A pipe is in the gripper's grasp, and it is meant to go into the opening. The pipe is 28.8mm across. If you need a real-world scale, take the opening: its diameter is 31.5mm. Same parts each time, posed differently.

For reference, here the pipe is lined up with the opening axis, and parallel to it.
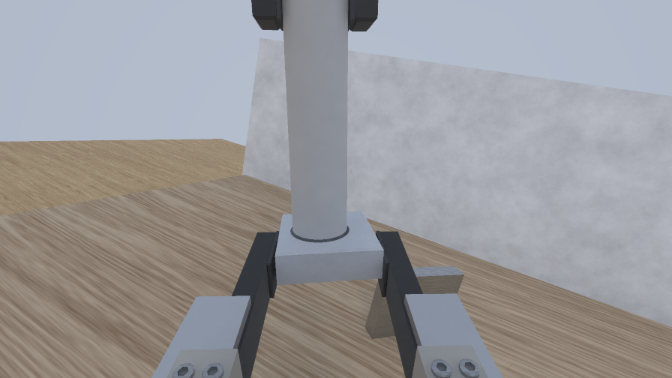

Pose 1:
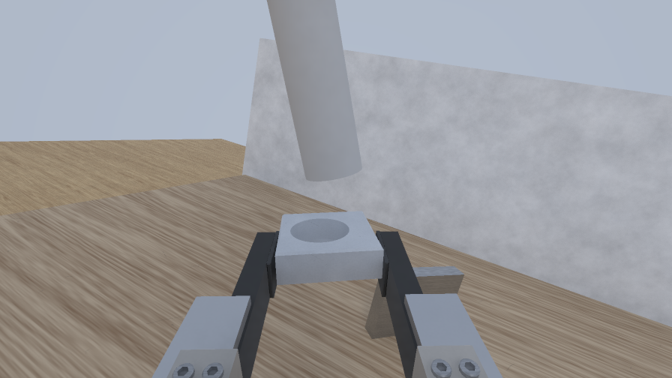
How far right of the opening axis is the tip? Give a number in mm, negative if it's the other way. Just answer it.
8
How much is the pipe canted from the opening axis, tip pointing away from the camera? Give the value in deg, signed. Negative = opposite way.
0
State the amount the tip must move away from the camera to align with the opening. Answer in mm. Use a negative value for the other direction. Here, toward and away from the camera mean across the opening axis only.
2
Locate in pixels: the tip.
(333, 172)

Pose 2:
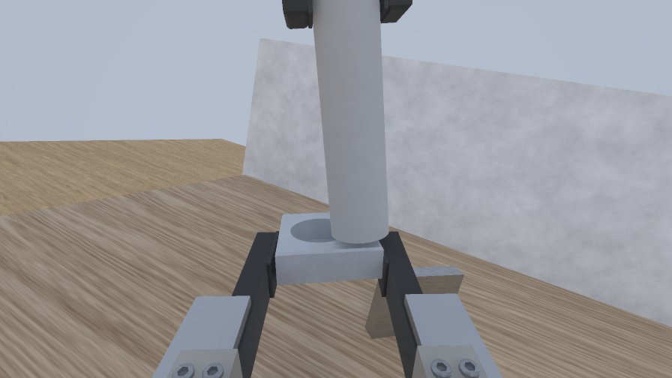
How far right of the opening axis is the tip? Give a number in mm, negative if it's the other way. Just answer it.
21
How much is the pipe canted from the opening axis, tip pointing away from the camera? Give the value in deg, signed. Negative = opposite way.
-2
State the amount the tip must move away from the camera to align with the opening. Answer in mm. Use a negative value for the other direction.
9
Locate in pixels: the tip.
(360, 231)

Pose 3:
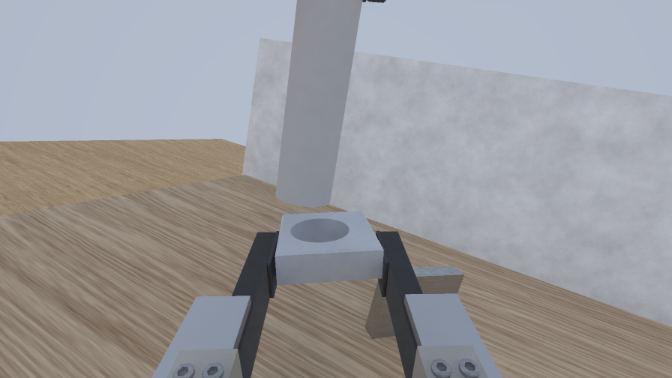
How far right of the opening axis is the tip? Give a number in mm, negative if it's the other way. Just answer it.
-8
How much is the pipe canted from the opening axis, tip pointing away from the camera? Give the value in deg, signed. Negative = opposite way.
0
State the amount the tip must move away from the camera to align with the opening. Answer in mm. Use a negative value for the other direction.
-3
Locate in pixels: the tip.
(303, 197)

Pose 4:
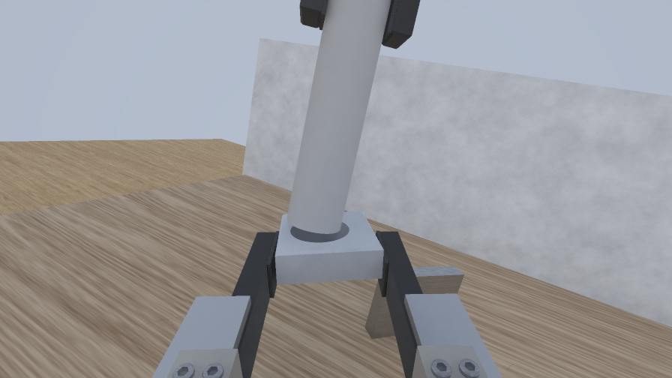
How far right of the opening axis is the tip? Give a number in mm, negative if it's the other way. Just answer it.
-3
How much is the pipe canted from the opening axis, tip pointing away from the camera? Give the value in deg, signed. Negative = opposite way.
-5
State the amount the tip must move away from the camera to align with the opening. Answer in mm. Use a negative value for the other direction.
0
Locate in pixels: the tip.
(313, 223)

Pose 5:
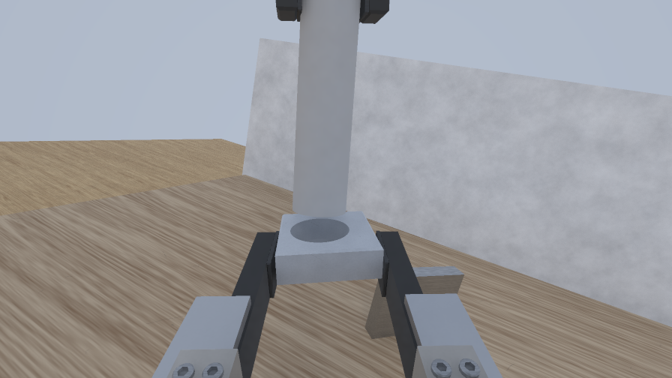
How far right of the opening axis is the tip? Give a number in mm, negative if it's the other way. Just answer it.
0
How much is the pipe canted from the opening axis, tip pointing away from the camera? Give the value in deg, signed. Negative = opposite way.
-7
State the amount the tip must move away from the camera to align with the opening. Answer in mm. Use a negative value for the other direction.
-4
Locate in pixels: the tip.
(319, 210)

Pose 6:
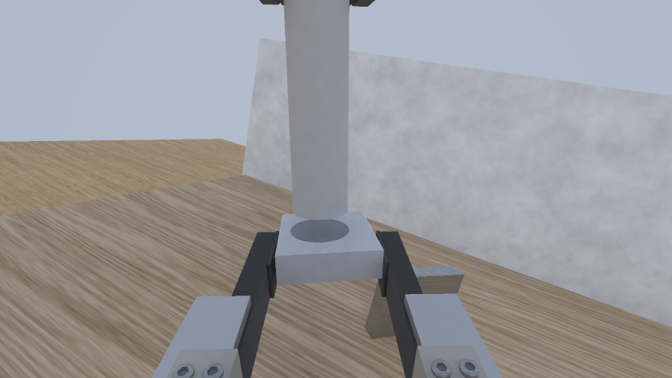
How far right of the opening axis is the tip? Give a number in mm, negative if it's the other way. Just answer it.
1
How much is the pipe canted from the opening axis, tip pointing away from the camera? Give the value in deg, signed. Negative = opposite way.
0
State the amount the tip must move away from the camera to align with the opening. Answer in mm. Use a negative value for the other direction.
-1
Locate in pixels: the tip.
(320, 209)

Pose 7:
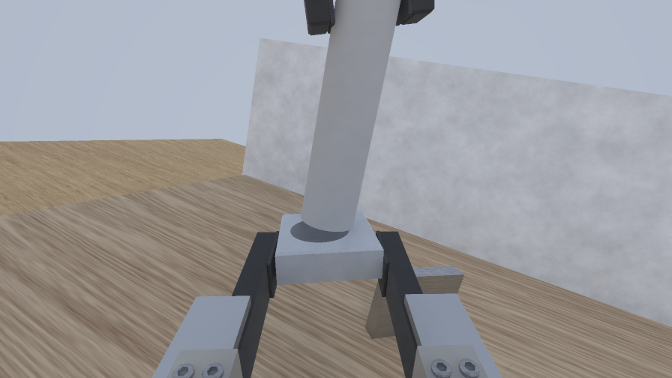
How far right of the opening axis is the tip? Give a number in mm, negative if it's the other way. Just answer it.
4
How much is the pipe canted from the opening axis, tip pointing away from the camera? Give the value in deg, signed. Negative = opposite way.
0
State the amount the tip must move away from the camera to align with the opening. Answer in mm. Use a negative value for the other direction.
-3
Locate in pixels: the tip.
(327, 220)
